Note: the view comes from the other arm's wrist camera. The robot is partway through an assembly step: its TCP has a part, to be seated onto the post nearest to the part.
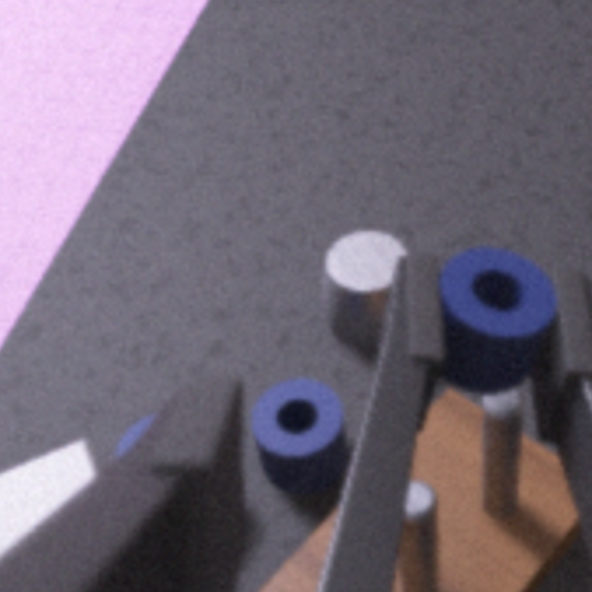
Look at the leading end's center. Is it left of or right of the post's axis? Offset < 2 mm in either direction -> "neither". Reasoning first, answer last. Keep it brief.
Leading end at (477, 350), post at (503, 398)
Gap along the axis ≈ 13.8 mm
Pushed straight on, it lands at (477, 393)
Its miss has a component of 26.6 px left
Scale that way ≈ 5.05 px/mm
Offset = 26.6 / 5.05 = 5.3 mm
So: Left
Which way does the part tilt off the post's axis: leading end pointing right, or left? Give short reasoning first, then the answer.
Leading end at (477, 350)
10 mm back along its center line: (489, 316)
If it were straight, that would be at (478, 317)
The difference has a component of 11.0 px right
At about 5.45 px/mm, that's 11.0 / 5.45 = 2.0 mm
Its top leans asin(2.0 / 10) = 12° that way, so its leading end points left
So: Left
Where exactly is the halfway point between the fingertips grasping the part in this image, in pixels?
(482, 298)
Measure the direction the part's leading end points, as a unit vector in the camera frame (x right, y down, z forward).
[-0.15, 0.71, 0.69]
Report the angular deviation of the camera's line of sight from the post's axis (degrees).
35°
